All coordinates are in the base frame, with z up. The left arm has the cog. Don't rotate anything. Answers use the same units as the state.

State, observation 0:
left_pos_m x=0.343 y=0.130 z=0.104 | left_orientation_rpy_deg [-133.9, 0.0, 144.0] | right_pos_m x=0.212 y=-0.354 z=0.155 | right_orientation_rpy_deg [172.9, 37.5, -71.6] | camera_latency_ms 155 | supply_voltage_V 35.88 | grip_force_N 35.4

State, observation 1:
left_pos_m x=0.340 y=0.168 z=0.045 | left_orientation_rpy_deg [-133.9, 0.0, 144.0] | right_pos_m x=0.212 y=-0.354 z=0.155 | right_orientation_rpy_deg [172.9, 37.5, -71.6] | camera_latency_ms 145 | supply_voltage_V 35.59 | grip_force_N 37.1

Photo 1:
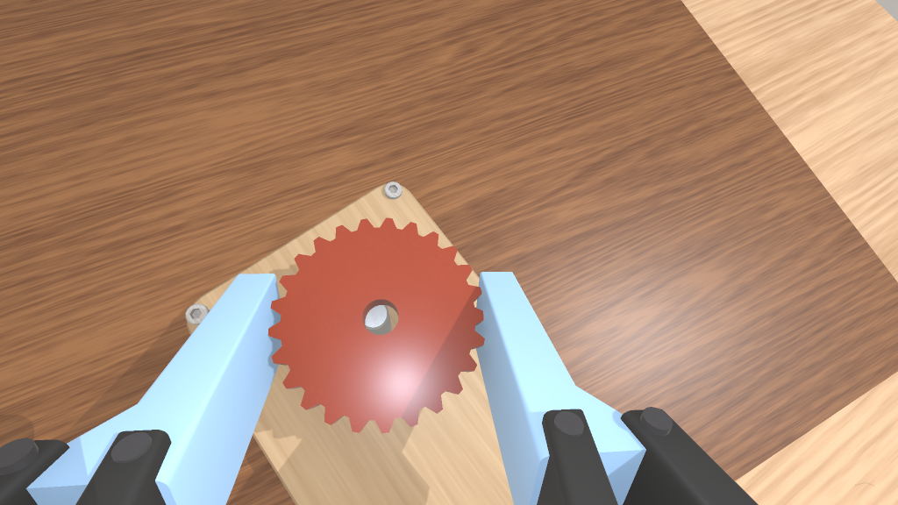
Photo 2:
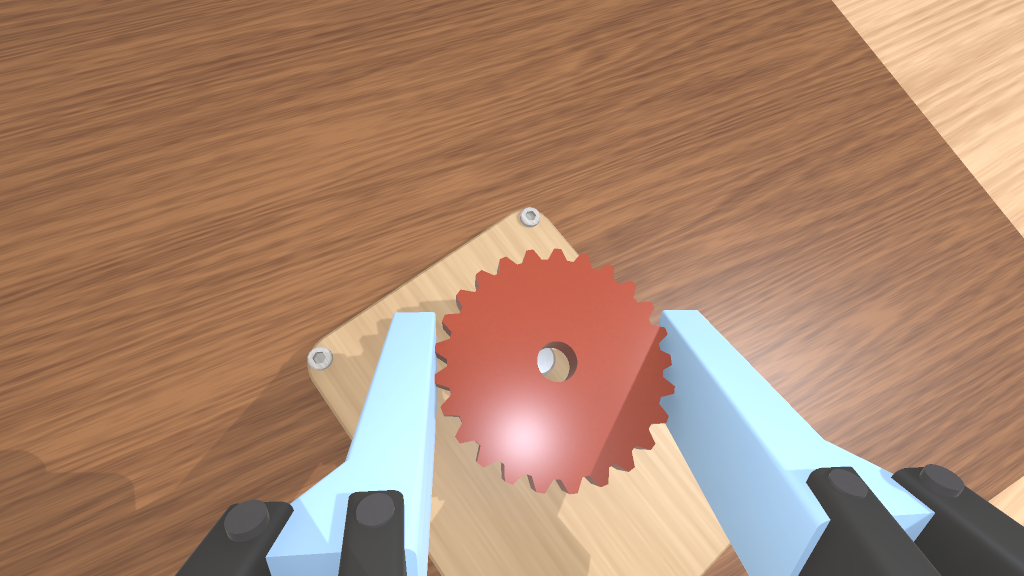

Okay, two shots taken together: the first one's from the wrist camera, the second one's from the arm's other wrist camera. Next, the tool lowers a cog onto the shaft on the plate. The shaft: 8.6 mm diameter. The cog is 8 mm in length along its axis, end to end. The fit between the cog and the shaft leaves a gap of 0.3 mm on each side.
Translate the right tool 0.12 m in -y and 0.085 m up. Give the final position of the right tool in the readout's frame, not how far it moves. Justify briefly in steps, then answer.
Now at x=0.212 y=-0.354 z=0.155
Move by x=0.000 y=-0.120 z=0.085
x: 0.212 + 0.000 = 0.212
y: -0.354 - 0.120 = -0.474
z: 0.155 + 0.085 = 0.240
Answer: x=0.212 y=-0.474 z=0.240
